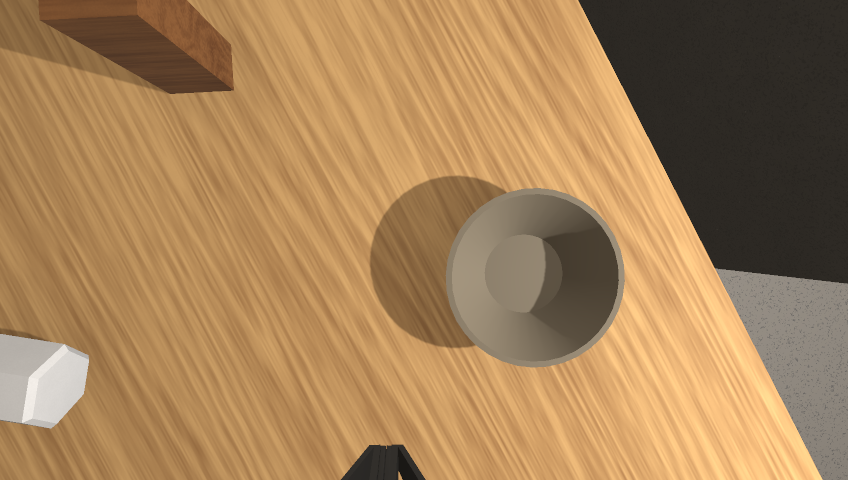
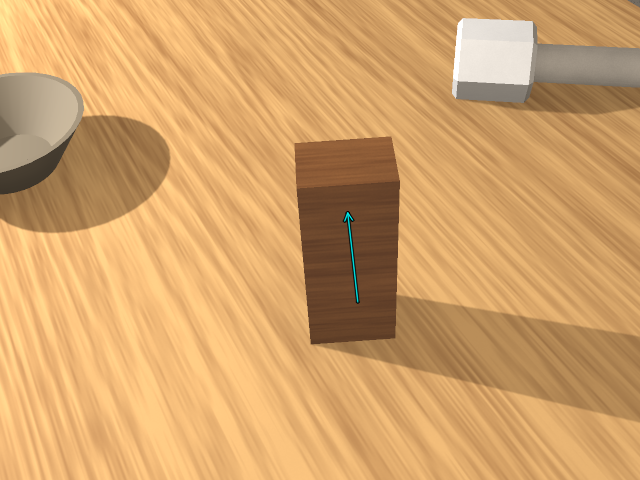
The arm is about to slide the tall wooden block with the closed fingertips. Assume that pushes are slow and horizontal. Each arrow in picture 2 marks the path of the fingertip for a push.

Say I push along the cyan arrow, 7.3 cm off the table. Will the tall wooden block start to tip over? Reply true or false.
true
